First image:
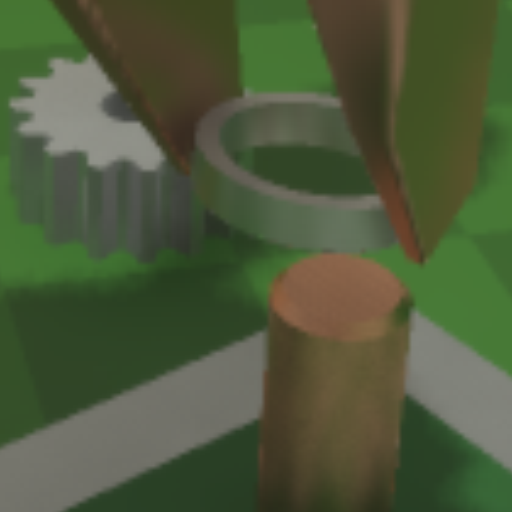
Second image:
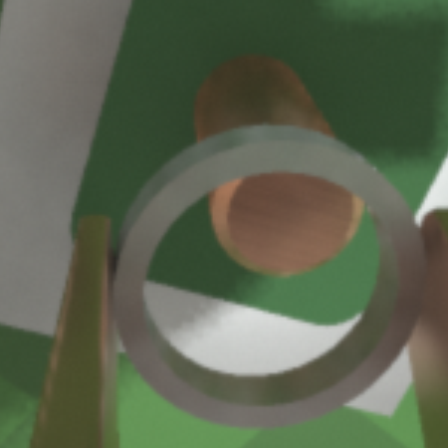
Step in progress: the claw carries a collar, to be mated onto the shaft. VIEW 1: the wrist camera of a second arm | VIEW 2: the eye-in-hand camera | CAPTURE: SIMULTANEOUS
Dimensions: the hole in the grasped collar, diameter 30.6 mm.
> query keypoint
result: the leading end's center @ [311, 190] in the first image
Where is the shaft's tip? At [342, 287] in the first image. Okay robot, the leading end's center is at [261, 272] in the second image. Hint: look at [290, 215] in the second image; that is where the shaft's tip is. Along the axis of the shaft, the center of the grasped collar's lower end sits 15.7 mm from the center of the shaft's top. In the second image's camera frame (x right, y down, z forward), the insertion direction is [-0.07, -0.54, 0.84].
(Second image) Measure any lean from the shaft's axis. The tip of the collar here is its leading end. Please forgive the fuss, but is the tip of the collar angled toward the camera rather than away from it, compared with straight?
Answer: No

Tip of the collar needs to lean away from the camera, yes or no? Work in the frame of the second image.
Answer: No
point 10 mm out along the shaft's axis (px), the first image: [346, 233]
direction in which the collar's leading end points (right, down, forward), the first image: [-0.08, 0.91, 0.42]
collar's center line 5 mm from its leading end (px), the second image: [268, 288]
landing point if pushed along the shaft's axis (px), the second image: [246, 219]
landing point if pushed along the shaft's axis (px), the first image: [305, 274]
